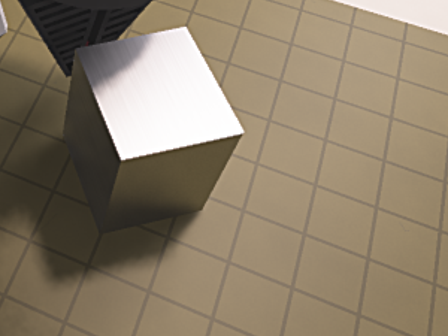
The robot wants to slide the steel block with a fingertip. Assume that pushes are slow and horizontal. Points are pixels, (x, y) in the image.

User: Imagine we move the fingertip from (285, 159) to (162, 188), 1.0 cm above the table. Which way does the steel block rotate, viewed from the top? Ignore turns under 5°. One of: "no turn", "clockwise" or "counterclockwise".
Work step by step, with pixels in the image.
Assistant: In the image, it goes mostly left.
The center of mass is at (141, 133). Projected to the push's height, it's at (133, 159).
The push's line passes below the center of mass.
Pushing left, below the center of mass, turns it clockwise.
Answer: clockwise
